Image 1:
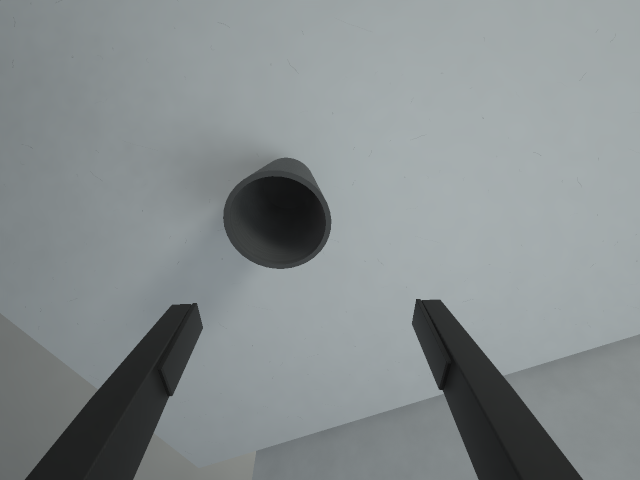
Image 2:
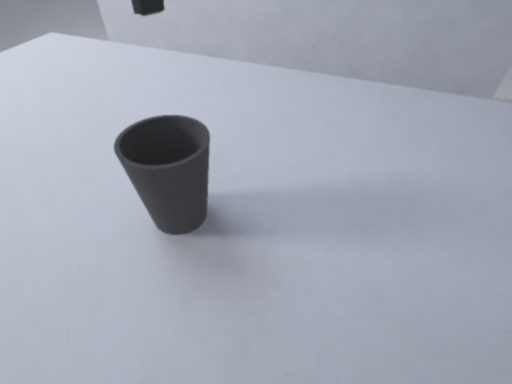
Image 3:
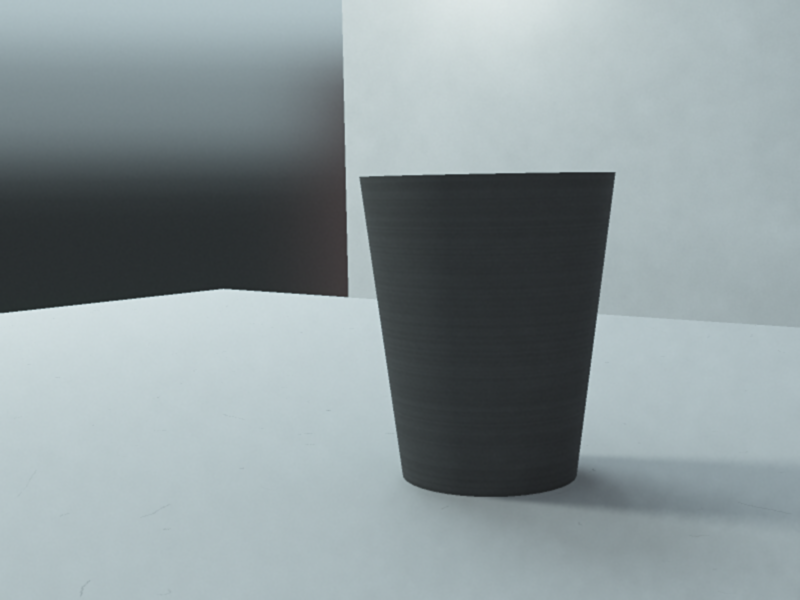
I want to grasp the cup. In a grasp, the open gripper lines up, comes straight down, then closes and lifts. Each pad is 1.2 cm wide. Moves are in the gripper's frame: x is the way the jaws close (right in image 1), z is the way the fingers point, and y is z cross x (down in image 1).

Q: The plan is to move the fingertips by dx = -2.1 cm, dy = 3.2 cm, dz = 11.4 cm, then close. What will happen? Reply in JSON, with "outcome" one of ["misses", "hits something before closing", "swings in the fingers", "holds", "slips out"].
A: {"outcome": "slips out"}

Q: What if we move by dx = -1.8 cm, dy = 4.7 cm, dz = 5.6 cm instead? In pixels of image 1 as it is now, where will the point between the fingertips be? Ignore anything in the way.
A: (280, 311)

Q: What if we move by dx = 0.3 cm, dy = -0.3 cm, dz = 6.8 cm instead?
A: (314, 229)

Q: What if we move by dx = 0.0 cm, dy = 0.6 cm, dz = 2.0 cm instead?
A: (308, 293)

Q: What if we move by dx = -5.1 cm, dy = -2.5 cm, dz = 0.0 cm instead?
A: (153, 257)

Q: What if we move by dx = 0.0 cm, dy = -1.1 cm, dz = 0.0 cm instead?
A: (306, 289)

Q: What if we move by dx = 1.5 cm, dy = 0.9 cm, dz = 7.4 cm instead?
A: (333, 242)

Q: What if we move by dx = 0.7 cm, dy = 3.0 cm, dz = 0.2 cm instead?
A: (325, 364)

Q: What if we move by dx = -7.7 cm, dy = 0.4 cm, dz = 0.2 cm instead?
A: (106, 322)
